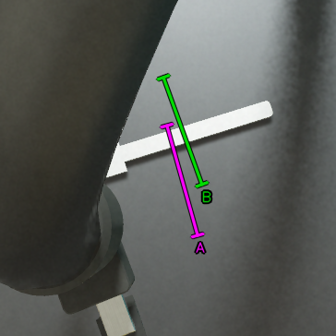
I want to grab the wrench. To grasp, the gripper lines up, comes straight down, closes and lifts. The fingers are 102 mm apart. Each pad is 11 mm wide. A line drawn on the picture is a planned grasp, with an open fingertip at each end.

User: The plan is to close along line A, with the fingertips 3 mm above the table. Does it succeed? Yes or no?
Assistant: Yes
